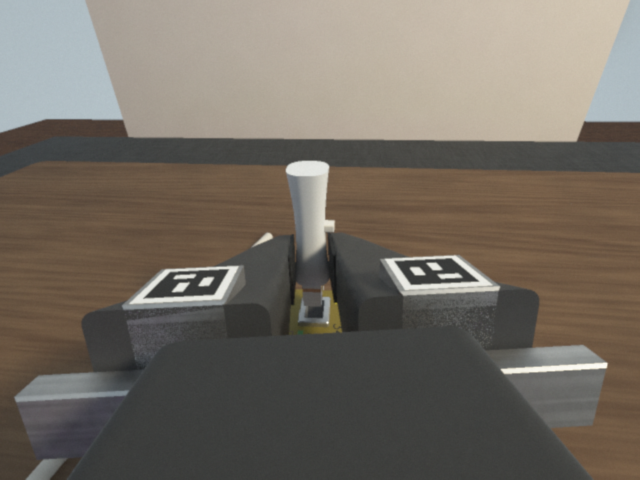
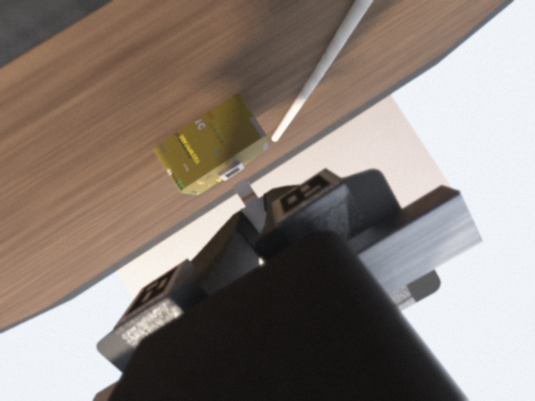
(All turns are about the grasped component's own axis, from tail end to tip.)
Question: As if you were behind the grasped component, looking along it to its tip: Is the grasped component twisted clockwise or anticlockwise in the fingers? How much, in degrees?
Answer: Clockwise, 7 degrees
